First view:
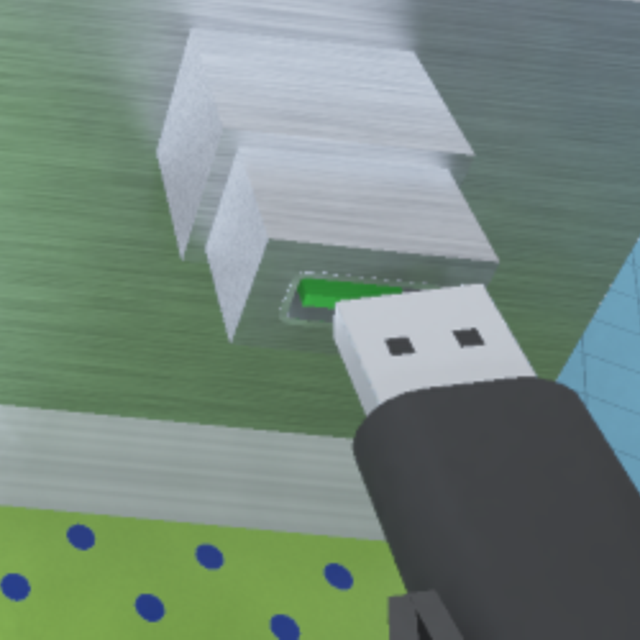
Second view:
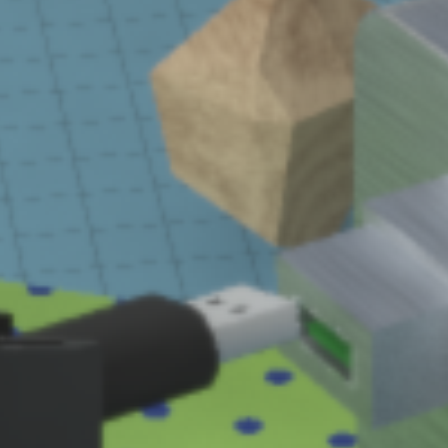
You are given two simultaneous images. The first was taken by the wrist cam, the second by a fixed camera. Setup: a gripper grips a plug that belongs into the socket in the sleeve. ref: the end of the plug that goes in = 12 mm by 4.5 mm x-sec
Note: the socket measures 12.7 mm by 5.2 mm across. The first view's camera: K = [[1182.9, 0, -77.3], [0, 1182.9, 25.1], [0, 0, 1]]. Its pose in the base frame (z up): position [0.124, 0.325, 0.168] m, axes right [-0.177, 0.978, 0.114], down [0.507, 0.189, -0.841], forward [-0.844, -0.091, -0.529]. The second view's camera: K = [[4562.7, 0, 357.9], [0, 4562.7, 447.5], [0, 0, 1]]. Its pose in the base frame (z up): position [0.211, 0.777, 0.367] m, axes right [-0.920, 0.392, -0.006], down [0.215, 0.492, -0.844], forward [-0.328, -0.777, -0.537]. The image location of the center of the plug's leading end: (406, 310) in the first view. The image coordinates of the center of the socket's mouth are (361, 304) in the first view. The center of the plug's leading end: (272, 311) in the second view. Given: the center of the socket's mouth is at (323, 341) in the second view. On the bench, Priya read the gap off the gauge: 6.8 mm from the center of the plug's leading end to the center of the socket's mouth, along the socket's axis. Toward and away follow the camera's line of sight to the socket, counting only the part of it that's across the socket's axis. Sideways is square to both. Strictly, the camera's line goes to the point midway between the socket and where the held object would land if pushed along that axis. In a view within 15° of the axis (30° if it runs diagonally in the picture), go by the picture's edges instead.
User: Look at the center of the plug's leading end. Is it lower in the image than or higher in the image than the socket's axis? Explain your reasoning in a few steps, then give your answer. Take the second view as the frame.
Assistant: Tip at (272, 311), socket at (323, 341)
Gap along the axis ≈ 6.8 mm
Pushed straight in, it lands at (322, 294)
Its miss has a component of 44.7 px toward the top of the picture
Scale that way ≈ 8.68 px/mm
Offset = 44.7 / 8.68 = 5.1 mm
Answer: higher
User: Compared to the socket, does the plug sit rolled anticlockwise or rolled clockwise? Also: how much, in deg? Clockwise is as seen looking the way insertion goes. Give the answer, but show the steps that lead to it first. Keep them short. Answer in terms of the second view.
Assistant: Across its tip, its midline runs from (269, 292) to (274, 329)
Matched to the socket, that would run from (272, 293) to (272, 328)
So it's rolled about 16° anticlockwise
Answer: 16 deg anticlockwise
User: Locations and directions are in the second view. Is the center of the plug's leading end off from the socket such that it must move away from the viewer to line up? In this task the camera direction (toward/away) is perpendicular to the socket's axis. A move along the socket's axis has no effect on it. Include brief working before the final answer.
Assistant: The second view: tip at (272, 311), socket at (323, 341)
The first view: tip at (406, 310), socket at (361, 304)
Let g be the gap along the axis, d the offset away from the second view's camera, and s the offset downward in the second view
s ≈ -5.2 mm
In the second view it looks 4.5 mm out along the axis: 0.9 g + 0.44 d = 4.5
In the first view it looks 3.2 mm across the axis (right is positive): -1.0 d + 0.04 s = 3.2
Solving: g = 6.7 mm, d = -3.4 mm
Answer: yes
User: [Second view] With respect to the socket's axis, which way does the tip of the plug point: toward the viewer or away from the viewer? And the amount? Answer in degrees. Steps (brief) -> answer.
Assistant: If it were straight, the plug would be seen about 64° from end-on
It's seen about 62° from end-on
Its tail end leans 64 - 62 = 2° toward the viewer, so its tip points away from the viewer
Answer: 2 deg away
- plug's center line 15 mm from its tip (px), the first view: (481, 459)
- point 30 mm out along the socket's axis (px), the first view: (486, 619)
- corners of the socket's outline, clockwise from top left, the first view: (300, 276), (439, 290), (419, 331), (284, 317)
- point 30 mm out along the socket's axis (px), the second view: (97, 415)
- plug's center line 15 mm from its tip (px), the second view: (160, 346)
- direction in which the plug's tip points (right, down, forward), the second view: [0.83, -0.28, 0.48]
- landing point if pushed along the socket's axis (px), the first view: (381, 254)
